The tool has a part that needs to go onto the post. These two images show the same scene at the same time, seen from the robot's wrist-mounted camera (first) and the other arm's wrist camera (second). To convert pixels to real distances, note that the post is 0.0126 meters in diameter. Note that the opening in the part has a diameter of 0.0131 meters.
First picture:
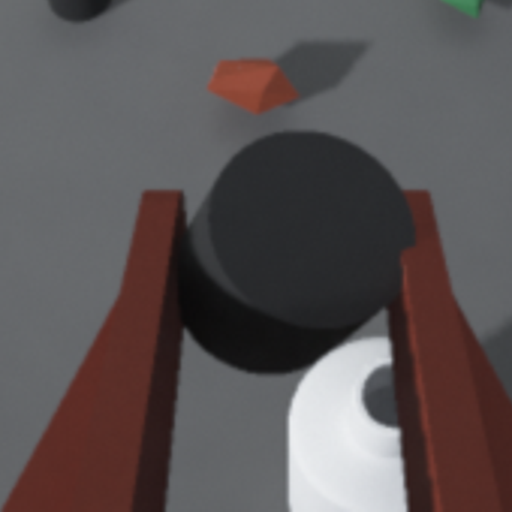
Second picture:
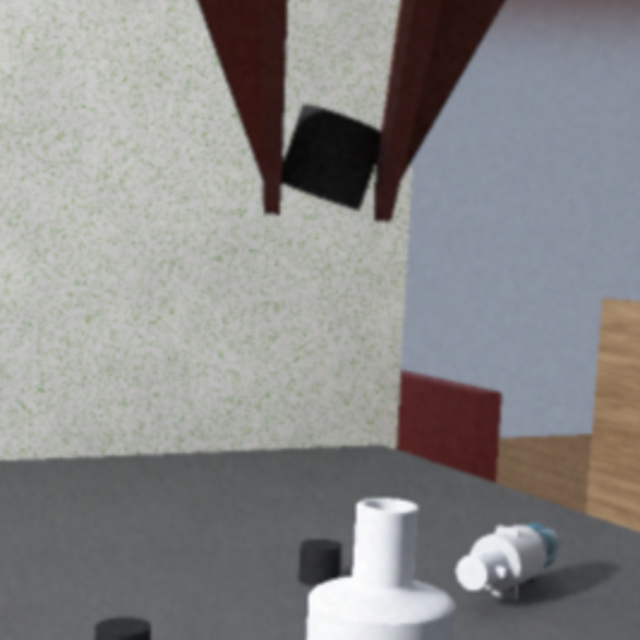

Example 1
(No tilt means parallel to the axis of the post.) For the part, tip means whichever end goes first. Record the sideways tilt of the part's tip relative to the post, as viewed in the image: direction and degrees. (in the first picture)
Left, 16°
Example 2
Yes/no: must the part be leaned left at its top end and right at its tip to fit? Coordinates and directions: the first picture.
yes
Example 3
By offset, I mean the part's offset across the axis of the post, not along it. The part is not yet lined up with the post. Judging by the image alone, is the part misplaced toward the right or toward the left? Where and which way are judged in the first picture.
Toward the left
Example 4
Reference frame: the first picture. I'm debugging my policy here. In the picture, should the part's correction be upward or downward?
Upward
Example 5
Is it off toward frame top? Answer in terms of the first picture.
No
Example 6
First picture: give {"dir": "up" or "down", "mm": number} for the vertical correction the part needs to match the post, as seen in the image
{"dir": "up", "mm": 4.9}
